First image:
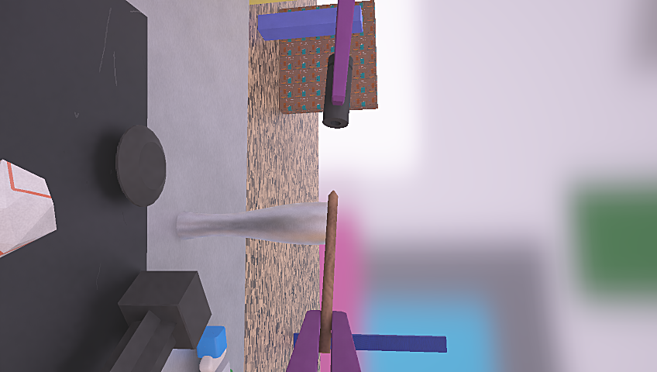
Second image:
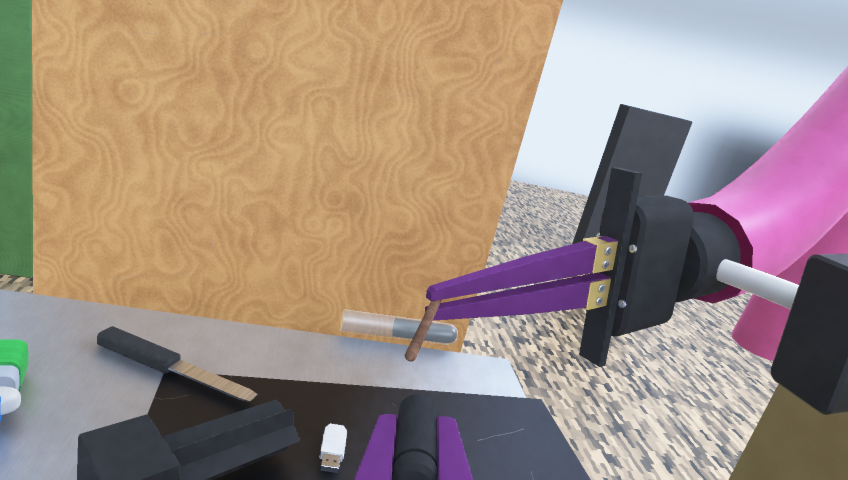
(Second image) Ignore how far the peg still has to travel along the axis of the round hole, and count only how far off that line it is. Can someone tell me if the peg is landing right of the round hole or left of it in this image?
It's landing left of it.
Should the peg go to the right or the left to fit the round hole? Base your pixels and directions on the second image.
It should go to the right.
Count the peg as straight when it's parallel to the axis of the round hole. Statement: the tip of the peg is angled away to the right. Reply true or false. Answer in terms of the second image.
false
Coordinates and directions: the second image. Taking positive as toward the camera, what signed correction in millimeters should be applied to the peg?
-2 mm
